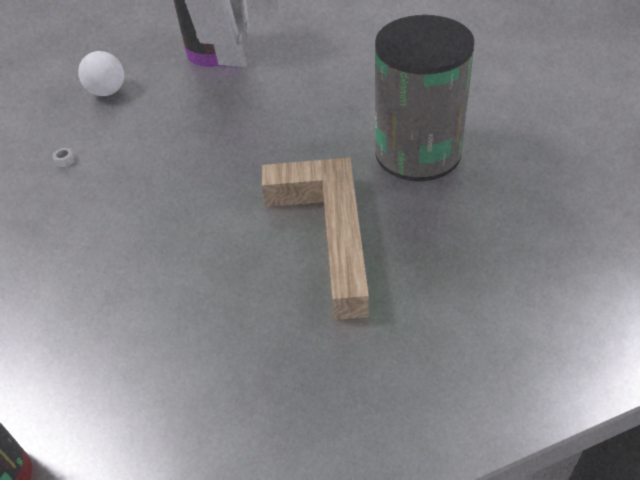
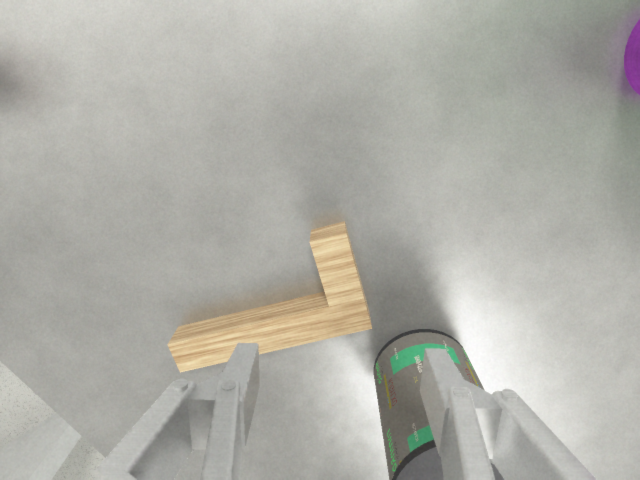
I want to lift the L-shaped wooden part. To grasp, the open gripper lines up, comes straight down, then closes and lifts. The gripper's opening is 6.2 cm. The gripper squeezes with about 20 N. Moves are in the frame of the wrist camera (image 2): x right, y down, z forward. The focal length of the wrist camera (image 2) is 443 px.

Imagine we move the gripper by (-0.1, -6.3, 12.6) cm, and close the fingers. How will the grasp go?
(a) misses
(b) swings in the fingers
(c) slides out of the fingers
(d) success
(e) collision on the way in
c

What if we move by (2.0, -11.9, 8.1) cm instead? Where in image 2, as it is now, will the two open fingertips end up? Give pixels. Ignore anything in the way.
(314, 114) and (425, 117)

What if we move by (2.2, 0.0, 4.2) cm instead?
(318, 340) and (448, 344)

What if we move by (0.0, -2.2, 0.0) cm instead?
(259, 308) and (422, 313)

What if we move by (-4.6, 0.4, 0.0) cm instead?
(138, 375) and (300, 380)

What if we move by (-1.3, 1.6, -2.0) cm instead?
(212, 431) and (396, 437)

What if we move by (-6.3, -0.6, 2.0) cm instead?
(116, 339) and (261, 343)

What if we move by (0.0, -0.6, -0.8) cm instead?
(256, 355) and (427, 360)

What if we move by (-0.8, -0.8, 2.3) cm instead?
(247, 332) and (391, 336)
